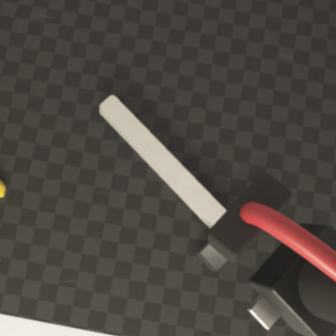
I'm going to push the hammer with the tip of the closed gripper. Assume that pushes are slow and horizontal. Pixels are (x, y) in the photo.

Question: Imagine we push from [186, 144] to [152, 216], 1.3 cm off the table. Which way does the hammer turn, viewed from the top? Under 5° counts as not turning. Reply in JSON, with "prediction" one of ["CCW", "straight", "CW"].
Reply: {"prediction": "CCW"}
